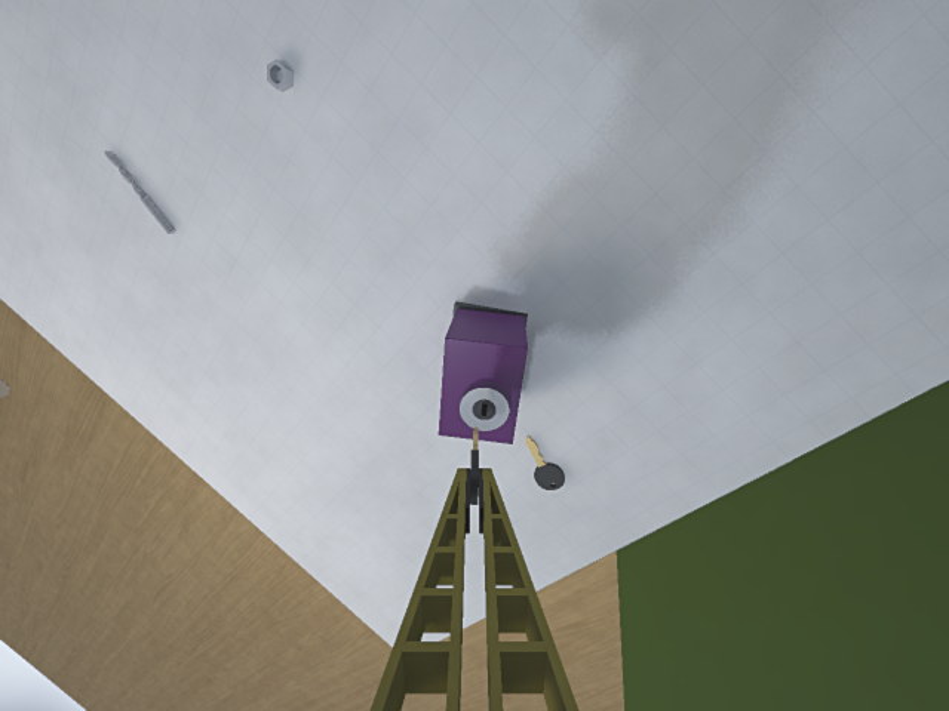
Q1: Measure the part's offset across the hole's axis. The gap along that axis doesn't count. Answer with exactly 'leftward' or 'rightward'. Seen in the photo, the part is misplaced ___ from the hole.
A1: leftward

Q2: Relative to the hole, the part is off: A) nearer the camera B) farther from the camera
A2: B

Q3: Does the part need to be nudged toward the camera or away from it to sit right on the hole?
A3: Toward it

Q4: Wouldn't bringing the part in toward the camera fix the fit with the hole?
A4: Yes

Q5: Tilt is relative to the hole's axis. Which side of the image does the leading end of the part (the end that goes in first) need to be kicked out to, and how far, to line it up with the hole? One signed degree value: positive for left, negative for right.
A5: -3°

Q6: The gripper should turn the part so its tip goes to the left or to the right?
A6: So the tip goes to the right.
